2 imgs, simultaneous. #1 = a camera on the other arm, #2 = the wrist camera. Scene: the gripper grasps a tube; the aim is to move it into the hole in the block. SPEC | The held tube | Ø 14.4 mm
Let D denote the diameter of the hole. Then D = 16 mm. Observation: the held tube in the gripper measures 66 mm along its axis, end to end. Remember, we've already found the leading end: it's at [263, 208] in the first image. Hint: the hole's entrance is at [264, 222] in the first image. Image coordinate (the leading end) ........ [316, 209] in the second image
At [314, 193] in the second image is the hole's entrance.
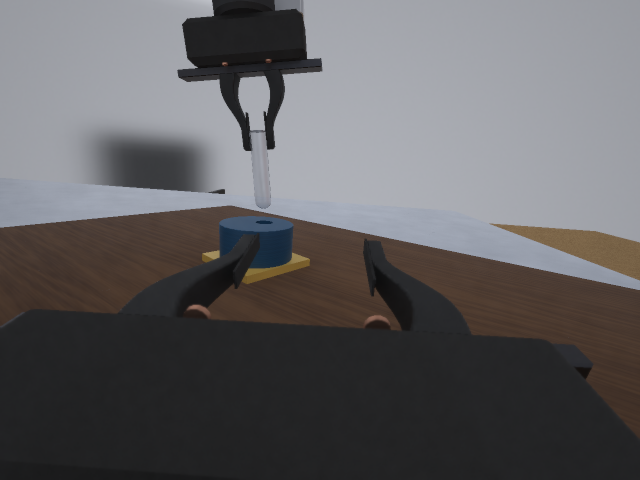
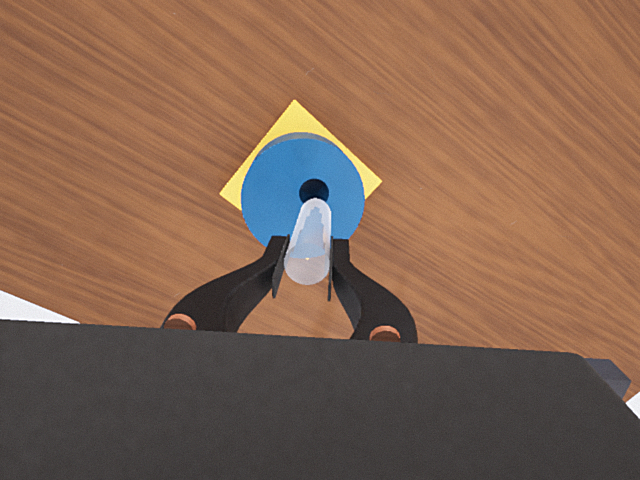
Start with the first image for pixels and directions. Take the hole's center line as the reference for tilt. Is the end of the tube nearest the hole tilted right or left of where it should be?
right
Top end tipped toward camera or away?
away
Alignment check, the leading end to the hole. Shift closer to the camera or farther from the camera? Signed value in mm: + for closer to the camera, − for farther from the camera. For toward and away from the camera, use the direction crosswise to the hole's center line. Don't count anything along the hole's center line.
-4.5
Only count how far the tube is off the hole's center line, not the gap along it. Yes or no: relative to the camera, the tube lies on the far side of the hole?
No
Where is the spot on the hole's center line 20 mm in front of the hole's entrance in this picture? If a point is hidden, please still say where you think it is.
[264, 200]
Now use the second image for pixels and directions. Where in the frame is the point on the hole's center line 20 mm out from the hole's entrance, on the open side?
[316, 204]
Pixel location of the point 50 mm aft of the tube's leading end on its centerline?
[310, 245]
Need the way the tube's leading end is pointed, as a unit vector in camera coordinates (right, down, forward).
[0.03, -0.34, 0.94]
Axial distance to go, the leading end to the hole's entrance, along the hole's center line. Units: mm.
13.7 mm
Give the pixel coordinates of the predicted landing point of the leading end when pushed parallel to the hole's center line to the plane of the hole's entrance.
[314, 201]
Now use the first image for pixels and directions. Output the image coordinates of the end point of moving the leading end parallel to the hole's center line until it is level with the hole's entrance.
[263, 223]
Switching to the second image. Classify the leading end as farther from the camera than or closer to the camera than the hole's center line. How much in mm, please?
farther, 4.5 mm
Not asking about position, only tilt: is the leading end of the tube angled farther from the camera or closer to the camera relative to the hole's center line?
farther
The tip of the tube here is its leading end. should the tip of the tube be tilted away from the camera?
no
